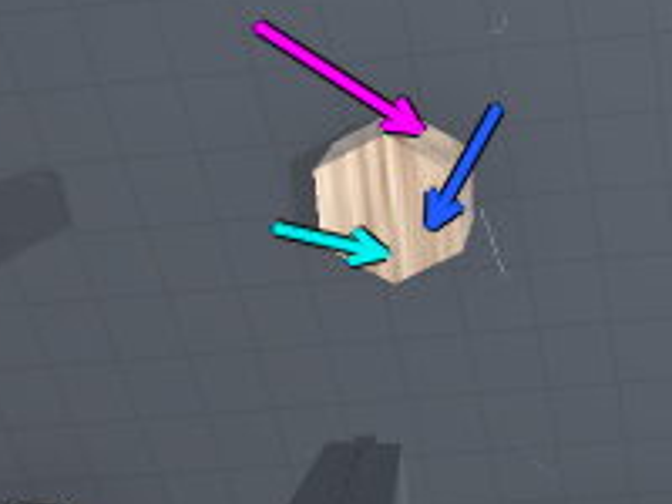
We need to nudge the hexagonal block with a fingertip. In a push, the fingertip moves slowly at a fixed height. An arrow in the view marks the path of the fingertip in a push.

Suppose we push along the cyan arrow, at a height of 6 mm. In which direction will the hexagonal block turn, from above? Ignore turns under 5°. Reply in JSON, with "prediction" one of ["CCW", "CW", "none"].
{"prediction": "CCW"}
